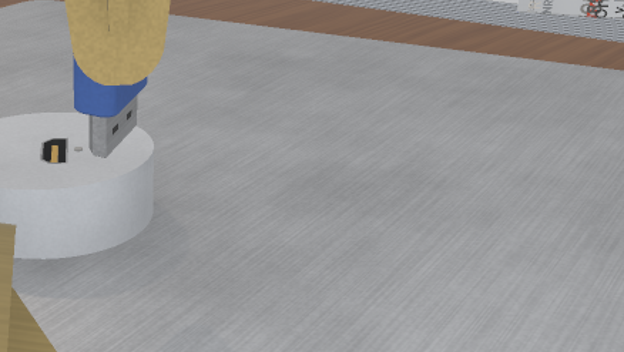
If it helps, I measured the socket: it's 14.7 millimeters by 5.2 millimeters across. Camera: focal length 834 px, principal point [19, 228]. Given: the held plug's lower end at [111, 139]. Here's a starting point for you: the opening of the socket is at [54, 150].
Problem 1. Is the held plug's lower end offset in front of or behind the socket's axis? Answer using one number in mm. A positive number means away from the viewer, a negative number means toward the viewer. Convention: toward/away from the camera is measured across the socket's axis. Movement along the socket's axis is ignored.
-25
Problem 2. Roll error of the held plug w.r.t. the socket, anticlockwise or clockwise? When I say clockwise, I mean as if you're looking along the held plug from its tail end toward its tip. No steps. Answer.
clockwise
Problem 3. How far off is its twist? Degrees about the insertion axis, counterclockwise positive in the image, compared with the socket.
-27
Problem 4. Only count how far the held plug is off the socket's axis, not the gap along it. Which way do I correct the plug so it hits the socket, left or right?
left
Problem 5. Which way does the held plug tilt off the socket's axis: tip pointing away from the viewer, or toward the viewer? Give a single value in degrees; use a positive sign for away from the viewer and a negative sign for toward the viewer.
+8
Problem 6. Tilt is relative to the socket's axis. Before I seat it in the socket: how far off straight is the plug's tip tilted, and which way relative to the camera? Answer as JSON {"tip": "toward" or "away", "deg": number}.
{"tip": "away", "deg": 8}
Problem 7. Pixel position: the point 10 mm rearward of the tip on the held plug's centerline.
[111, 91]
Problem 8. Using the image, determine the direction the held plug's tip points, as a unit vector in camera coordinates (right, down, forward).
[0.05, 0.82, 0.57]
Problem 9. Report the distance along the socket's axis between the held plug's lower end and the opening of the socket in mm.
11 mm
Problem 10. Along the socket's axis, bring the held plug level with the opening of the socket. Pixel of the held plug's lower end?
[111, 193]
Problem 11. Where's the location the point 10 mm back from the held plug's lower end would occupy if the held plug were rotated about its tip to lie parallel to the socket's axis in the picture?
[110, 89]
